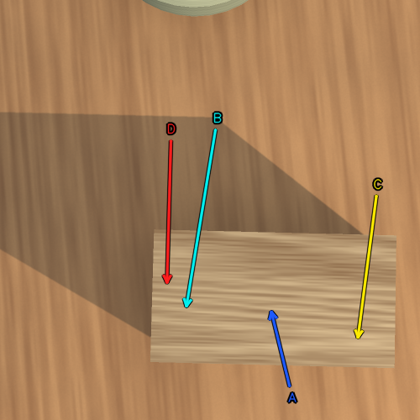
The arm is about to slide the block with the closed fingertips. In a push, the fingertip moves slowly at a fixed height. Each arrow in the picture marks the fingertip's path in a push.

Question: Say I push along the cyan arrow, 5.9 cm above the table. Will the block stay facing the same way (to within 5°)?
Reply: No.
